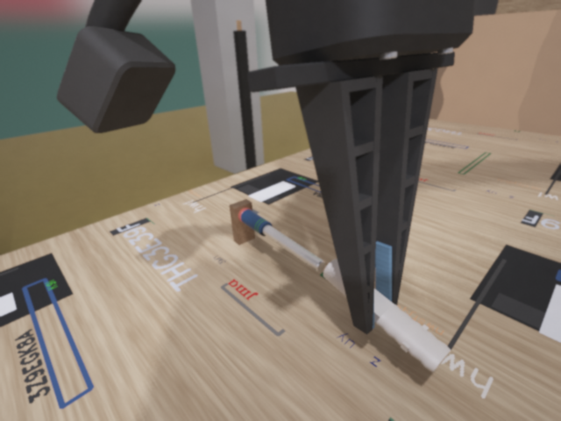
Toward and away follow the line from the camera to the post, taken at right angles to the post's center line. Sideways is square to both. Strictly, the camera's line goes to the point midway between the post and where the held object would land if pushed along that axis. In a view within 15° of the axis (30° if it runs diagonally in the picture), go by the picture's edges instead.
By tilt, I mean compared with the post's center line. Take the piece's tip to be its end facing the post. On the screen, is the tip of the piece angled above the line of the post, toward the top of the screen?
Yes
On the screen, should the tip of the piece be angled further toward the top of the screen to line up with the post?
No
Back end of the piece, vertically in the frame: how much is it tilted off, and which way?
6°, down
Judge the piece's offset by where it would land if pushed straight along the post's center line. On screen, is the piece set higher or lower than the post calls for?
higher
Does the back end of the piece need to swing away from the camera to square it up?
No
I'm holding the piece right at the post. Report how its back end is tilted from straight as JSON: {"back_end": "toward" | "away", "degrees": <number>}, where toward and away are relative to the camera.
{"back_end": "away", "degrees": 6}
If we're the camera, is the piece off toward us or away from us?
toward us
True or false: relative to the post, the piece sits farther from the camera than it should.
False
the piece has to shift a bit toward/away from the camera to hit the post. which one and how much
away, 3.1 mm
